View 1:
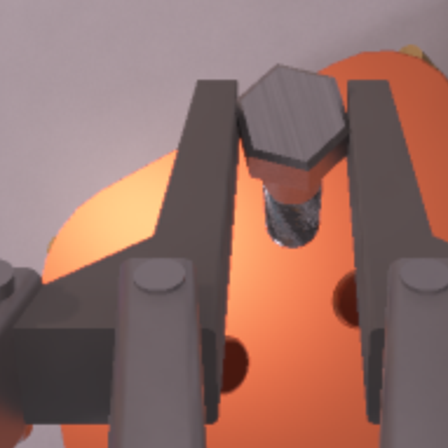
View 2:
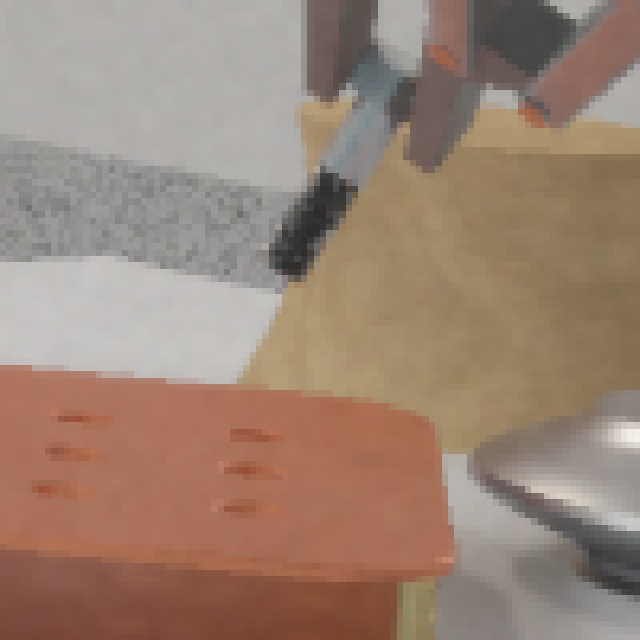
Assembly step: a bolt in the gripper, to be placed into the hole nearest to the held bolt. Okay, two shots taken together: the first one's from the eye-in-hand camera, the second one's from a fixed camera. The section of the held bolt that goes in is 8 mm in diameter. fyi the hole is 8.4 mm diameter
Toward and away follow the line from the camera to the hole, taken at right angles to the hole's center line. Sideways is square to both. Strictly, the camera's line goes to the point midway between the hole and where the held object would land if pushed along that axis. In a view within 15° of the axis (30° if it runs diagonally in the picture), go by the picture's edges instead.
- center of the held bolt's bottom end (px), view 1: [292, 223]
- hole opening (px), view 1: [359, 298]
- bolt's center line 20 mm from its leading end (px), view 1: [292, 169]
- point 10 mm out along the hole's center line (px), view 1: [333, 283]
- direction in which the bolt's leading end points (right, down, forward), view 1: [0.00, 0.49, 0.87]
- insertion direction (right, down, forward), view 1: [0.45, 0.41, 0.80]
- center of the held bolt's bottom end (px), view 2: [280, 270]
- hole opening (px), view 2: [254, 434]
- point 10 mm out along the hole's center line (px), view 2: [259, 367]
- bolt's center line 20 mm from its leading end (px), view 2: [350, 158]
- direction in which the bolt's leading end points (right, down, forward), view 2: [-0.49, 0.85, 0.21]
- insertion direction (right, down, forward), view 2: [-0.08, 0.99, 0.07]
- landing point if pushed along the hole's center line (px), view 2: [267, 429]
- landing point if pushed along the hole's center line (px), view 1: [359, 264]

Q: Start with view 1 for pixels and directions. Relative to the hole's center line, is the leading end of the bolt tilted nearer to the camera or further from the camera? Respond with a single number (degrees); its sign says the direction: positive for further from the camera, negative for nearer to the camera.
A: 21

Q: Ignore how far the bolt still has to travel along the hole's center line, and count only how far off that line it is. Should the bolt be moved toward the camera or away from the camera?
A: toward the camera

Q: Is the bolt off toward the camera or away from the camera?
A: away from the camera
